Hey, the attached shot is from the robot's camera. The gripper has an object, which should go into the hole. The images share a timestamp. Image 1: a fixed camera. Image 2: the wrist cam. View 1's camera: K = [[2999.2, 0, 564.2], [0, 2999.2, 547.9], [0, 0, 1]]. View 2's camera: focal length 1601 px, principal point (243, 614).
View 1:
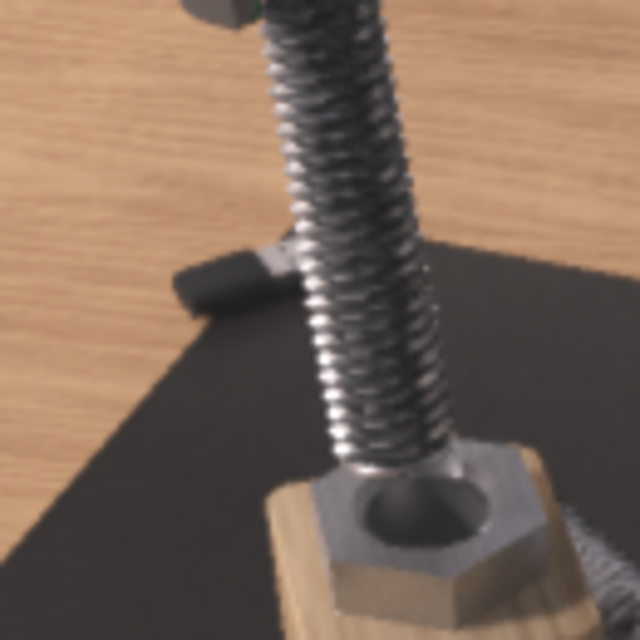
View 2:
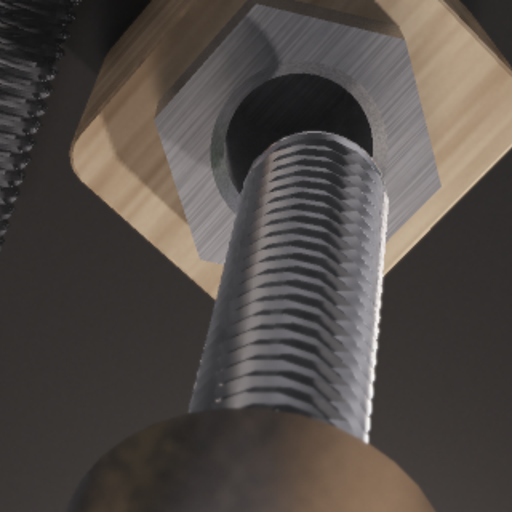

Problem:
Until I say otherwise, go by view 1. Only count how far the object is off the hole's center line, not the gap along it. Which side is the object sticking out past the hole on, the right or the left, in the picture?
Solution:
left
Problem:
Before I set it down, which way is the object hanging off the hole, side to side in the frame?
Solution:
Left
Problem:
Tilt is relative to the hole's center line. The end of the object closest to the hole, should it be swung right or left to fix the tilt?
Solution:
It should be swung left.
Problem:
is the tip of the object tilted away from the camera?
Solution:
no
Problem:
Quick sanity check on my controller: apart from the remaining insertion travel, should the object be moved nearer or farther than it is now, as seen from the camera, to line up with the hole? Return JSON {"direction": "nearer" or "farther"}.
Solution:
{"direction": "nearer"}
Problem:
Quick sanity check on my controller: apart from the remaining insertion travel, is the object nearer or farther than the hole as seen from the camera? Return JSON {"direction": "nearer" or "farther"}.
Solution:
{"direction": "farther"}
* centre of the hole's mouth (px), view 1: (426, 502)
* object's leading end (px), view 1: (397, 451)
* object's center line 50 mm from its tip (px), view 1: (347, 163)
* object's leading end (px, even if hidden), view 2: (316, 197)
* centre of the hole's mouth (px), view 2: (299, 153)
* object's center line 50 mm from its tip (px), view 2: (283, 394)
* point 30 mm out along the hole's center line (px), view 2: (306, 212)
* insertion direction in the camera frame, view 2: [0.00, -0.49, 0.87]
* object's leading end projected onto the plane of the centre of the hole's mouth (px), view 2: (313, 178)
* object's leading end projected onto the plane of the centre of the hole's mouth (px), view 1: (402, 502)
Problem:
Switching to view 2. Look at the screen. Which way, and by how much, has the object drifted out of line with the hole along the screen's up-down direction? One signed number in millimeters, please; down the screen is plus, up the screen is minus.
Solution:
+3 mm
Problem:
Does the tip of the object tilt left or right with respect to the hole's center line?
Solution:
right
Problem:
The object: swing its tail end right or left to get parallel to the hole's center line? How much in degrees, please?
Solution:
right, 6°
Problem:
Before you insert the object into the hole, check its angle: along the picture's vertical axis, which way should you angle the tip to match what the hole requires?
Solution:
Down
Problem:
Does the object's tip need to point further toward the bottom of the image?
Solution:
Yes
